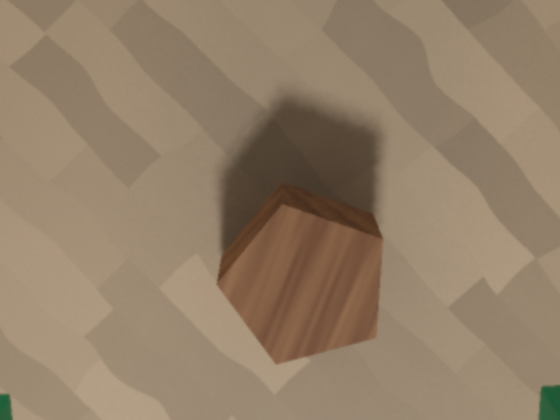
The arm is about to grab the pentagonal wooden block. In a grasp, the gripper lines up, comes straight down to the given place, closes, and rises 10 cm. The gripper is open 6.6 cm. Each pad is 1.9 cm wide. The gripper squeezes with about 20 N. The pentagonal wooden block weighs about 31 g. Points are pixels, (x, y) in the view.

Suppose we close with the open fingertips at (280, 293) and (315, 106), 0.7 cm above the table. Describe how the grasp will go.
A finger hits the pentagonal wooden block on the way in.
